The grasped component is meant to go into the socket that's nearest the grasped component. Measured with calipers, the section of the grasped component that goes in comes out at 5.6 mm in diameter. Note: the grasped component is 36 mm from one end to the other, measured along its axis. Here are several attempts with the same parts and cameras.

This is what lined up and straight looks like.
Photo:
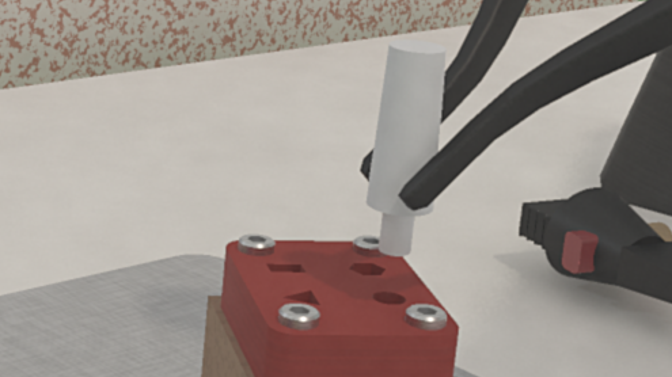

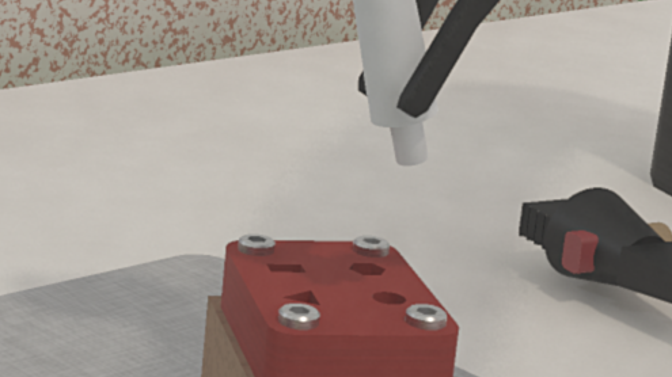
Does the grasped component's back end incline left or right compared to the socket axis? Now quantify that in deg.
16° left

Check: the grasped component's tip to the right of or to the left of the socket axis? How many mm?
1.3 mm right

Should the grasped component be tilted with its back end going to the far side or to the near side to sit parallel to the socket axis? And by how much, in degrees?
5° to the far side

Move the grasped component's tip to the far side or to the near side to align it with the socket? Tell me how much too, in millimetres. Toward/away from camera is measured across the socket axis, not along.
0.7 mm to the near side
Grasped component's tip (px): (412, 160)
